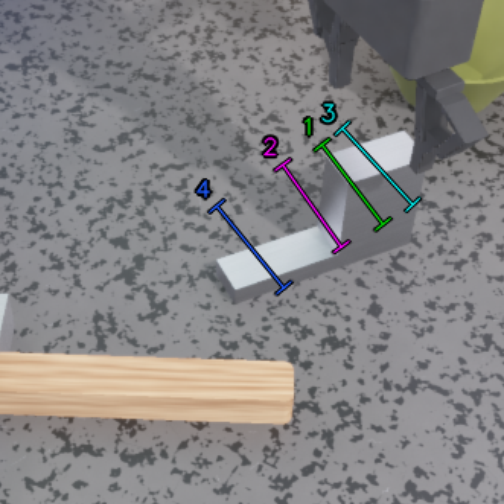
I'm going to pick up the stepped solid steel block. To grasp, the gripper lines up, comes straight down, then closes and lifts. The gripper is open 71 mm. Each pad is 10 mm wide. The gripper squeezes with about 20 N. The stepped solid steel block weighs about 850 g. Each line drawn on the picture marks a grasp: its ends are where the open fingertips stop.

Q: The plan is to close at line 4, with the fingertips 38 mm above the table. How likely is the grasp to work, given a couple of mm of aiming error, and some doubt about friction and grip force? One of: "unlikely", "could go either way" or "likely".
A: unlikely
